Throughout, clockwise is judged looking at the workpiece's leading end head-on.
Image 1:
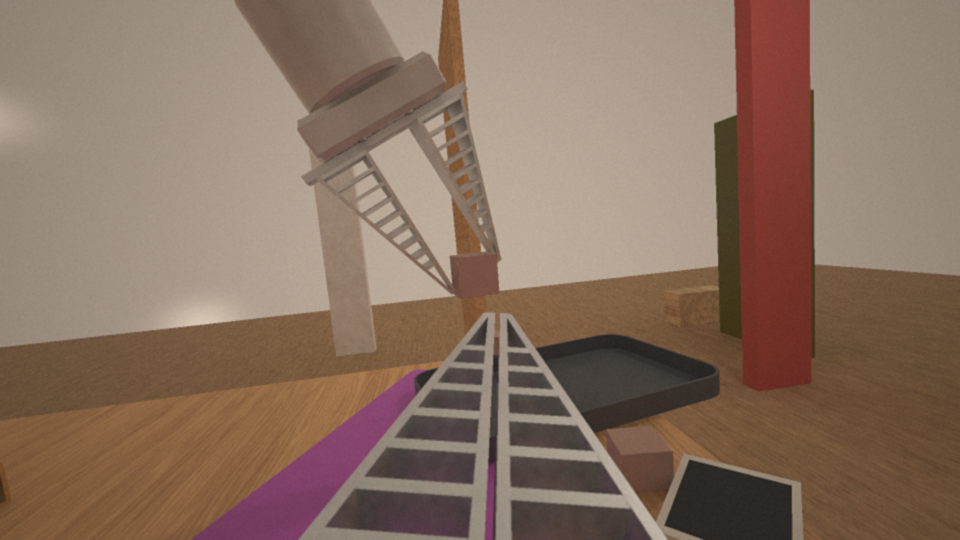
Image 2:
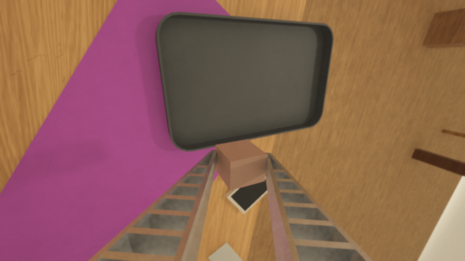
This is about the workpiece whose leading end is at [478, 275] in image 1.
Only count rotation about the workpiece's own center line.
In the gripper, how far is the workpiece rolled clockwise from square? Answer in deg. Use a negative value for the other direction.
27.9
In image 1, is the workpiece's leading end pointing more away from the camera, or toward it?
toward
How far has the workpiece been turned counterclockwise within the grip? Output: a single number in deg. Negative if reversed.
-27.9
